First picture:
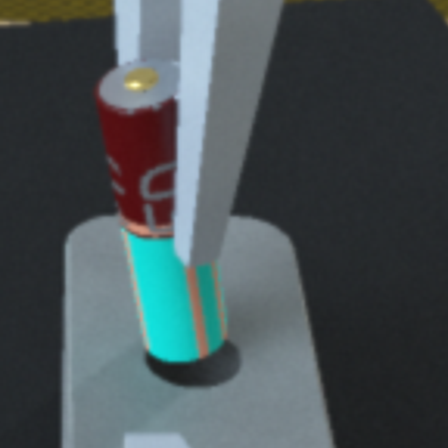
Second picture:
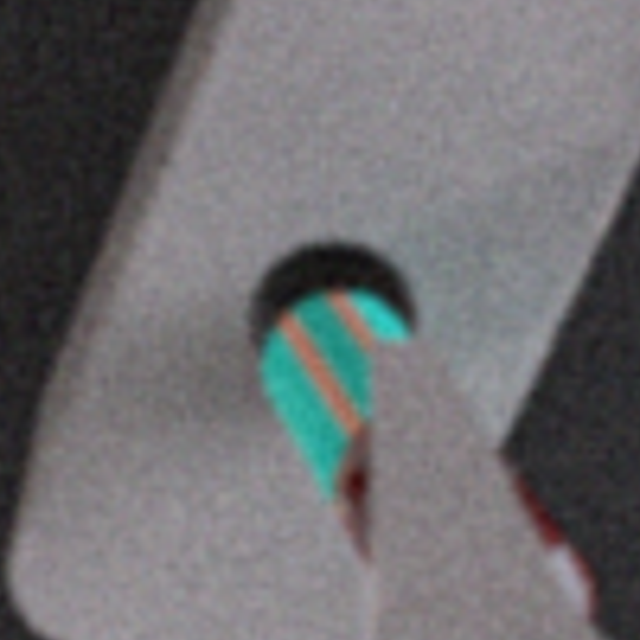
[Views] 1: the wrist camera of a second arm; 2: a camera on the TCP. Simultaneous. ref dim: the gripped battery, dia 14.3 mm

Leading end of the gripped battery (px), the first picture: (185, 335)
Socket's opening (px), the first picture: (193, 358)
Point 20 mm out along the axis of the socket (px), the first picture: (202, 259)
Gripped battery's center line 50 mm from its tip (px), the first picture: (142, 83)
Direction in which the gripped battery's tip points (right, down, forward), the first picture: [0.20, 0.69, 0.69]
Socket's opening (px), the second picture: (332, 319)
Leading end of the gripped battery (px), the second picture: (333, 360)
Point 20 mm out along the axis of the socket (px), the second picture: (342, 403)
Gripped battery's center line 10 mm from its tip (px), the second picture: (362, 402)
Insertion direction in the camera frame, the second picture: [-0.01, -0.34, 0.94]
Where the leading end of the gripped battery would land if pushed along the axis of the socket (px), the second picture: (332, 349)
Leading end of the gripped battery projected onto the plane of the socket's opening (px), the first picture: (184, 347)
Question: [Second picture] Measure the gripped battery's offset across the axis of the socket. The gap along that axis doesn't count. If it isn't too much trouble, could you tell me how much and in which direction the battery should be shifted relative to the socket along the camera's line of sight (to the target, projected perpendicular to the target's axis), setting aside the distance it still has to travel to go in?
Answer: 3.2 mm toward the camera
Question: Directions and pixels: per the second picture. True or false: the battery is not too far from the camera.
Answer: False
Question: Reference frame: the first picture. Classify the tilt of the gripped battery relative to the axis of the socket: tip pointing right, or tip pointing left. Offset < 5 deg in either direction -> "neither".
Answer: Right
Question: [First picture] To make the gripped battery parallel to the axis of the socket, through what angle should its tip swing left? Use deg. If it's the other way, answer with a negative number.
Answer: 11
